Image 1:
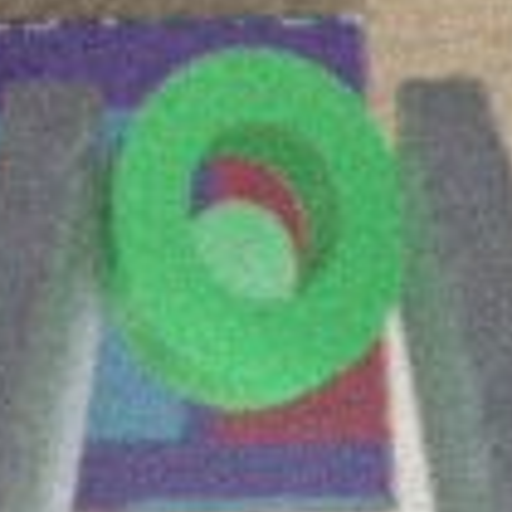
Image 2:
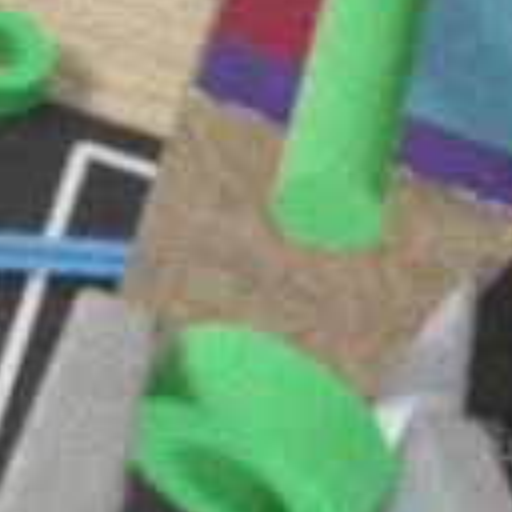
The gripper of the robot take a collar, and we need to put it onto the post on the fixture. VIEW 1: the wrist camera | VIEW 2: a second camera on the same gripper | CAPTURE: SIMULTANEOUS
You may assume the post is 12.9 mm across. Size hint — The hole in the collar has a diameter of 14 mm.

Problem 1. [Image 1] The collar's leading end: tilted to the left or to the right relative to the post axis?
Left

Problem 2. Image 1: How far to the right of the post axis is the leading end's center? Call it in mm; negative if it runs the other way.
0.0

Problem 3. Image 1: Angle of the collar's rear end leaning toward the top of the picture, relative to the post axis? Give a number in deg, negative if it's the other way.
6.0

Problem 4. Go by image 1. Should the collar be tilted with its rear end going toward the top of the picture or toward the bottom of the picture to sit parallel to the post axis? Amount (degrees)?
Down, 6.0°
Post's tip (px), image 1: (235, 268)
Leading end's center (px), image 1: (233, 235)
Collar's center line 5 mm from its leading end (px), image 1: (248, 221)
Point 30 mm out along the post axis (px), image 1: (232, 228)
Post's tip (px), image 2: (326, 211)
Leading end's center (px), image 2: (279, 412)
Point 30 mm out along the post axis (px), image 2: (274, 435)
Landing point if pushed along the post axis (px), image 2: (326, 210)
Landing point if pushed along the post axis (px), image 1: (235, 270)

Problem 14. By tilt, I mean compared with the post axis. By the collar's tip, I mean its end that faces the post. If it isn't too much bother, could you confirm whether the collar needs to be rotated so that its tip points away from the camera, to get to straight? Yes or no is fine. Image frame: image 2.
Yes

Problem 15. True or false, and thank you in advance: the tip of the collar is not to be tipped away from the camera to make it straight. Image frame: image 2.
False
